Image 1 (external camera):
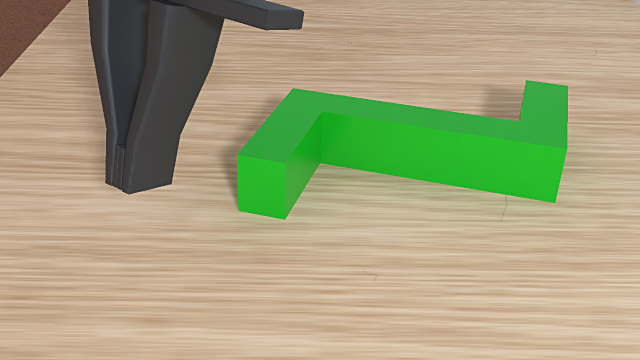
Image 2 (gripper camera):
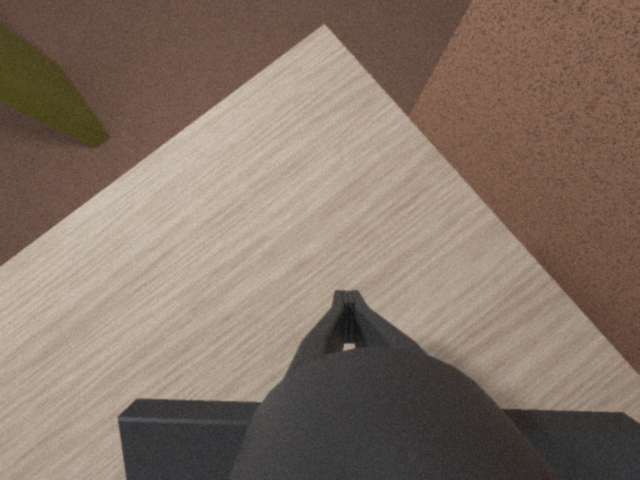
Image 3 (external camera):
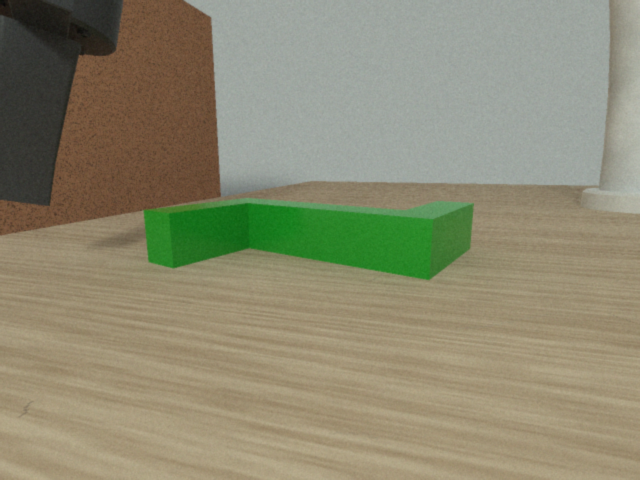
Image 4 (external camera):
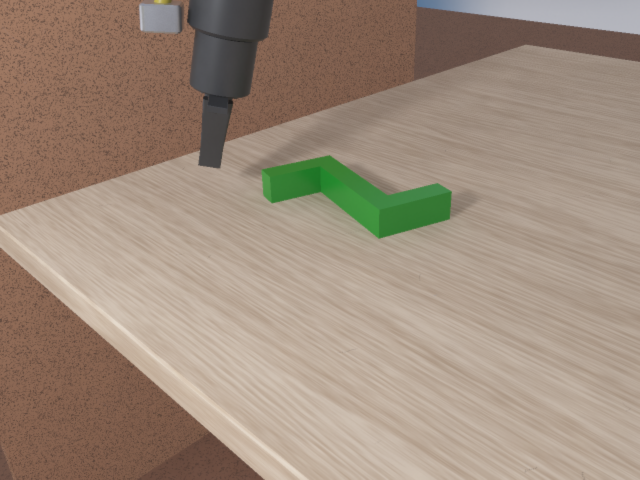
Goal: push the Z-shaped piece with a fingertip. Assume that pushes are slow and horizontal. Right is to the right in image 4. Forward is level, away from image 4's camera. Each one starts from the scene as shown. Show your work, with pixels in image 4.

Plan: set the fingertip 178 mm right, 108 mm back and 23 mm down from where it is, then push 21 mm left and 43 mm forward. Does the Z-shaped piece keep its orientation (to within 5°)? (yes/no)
Center of mass: (352, 193)
Path: (401, 231) to (373, 210)
The line of the push goes through the center of mass.
That leaves almost no lever to turn it.
Answer: yes

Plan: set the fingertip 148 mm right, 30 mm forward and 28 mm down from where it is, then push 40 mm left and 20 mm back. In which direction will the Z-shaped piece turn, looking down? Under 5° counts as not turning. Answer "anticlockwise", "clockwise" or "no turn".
Center of mass: (352, 193)
Path: (358, 174) to (319, 183)
Looking along the push, its line passes 49 mm right of the center of mass.
Pushing on the right turns it counterclockwise.
Answer: anticlockwise
